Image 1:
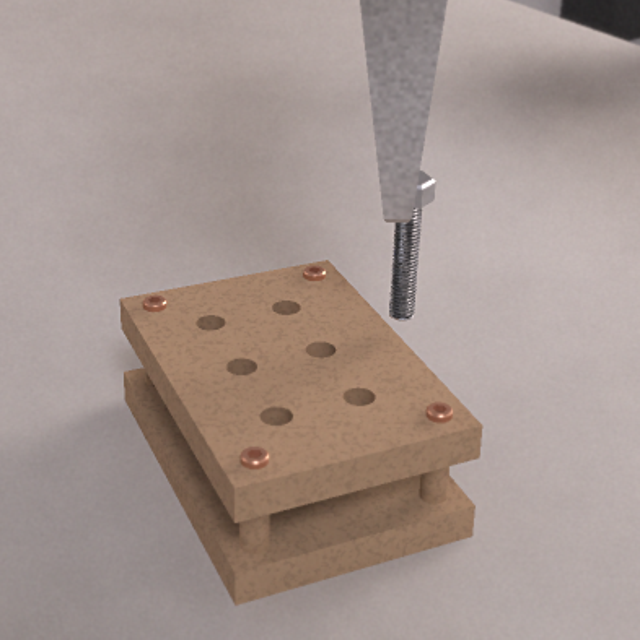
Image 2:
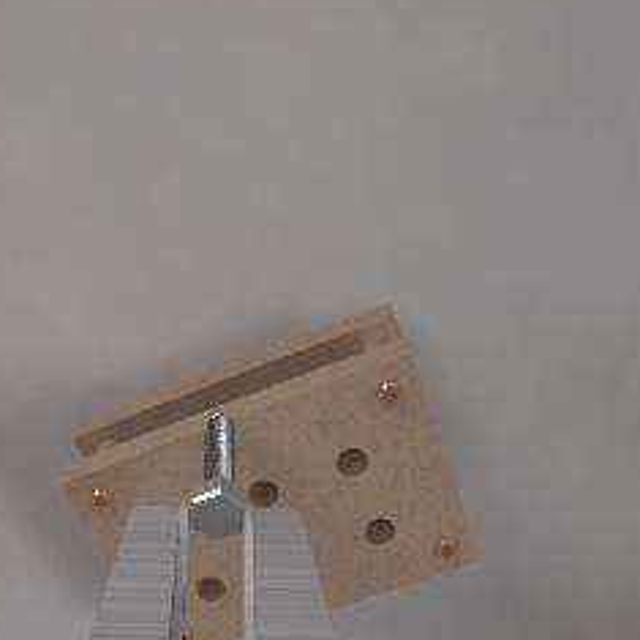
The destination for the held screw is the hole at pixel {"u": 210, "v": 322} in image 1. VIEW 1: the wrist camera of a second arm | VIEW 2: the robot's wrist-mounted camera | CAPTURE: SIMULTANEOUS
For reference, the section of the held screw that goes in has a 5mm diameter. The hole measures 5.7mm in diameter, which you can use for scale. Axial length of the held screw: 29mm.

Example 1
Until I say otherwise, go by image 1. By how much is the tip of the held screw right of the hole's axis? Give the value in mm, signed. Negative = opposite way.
36.6
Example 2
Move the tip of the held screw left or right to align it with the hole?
Left
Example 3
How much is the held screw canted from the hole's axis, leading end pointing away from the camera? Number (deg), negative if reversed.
-1
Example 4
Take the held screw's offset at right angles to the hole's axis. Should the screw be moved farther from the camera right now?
Yes
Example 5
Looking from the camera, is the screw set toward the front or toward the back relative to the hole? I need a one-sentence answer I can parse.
It is set toward the front.
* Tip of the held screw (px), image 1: (401, 314)
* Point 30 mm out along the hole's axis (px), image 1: (208, 181)
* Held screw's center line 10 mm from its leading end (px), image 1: (404, 268)
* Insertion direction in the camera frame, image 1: [-0.03, 0.90, 0.43]
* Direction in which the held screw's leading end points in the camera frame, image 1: [-0.05, 0.91, 0.41]
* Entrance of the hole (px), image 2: (210, 589)
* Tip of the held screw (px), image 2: (221, 425)
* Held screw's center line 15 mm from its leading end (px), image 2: (219, 470)
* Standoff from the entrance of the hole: 3.5 mm
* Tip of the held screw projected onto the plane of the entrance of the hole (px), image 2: (221, 416)
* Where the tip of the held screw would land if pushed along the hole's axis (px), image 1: (400, 330)
